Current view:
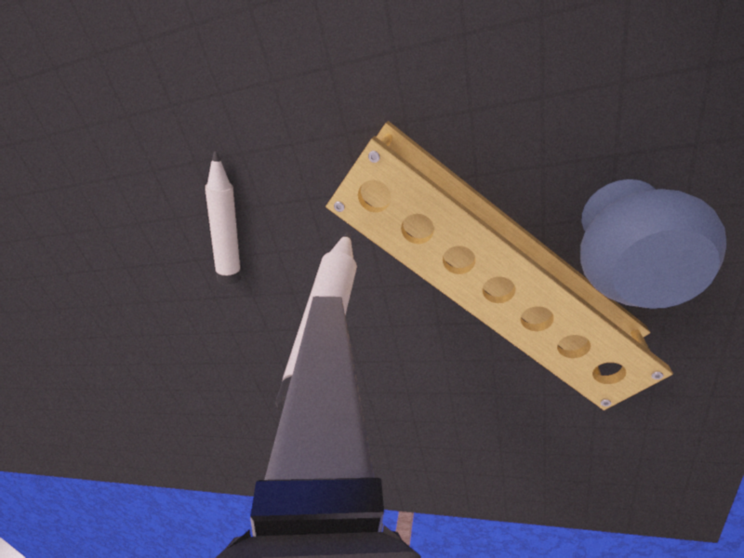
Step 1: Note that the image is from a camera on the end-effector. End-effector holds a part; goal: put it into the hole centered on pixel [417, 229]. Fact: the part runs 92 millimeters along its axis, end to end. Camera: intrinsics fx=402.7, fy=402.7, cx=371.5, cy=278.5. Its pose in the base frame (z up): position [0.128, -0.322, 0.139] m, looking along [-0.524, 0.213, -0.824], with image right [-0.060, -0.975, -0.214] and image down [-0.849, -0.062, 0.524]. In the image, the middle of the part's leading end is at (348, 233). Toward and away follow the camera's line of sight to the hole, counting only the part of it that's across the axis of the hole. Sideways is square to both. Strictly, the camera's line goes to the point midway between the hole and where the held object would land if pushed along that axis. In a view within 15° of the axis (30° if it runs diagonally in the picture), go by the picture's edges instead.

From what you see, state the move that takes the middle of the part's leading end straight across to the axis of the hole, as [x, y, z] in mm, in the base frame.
[-1.5, -32.7, 0.0]

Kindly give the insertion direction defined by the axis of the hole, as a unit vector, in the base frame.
[0.00, 0.00, -1.00]

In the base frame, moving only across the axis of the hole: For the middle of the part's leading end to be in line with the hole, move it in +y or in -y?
-y

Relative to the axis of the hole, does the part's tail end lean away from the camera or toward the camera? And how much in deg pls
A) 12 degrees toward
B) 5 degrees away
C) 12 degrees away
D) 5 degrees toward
C

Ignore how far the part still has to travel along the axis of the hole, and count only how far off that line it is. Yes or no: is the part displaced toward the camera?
No

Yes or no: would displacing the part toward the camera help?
Yes

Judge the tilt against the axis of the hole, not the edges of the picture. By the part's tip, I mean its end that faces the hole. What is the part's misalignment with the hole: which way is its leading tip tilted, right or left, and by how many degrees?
Left, 9 degrees

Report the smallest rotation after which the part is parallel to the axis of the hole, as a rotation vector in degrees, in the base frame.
[-3, 15, 0]
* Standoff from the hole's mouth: 11.0 mm
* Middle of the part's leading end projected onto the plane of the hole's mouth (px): (353, 224)
